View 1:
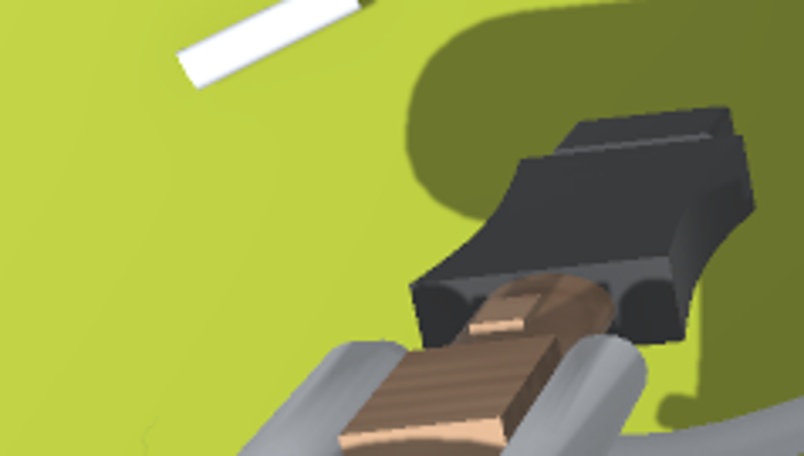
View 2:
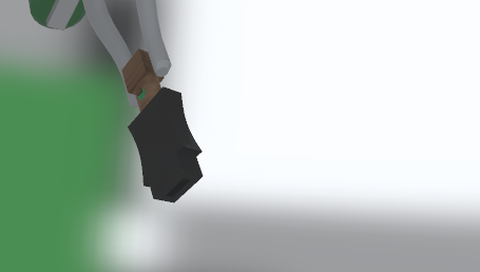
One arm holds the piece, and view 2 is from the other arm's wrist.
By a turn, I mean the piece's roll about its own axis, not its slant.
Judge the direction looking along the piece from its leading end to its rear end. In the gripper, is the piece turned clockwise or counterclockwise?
Clockwise
